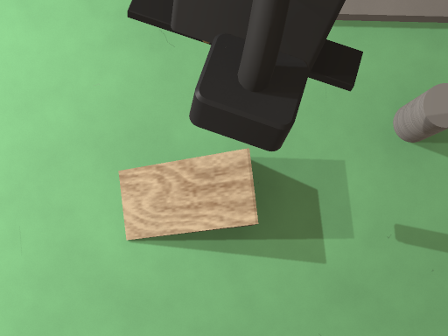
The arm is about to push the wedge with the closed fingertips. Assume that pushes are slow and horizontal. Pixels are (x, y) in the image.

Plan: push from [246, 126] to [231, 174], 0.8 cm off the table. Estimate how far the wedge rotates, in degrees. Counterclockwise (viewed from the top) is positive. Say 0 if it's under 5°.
-14
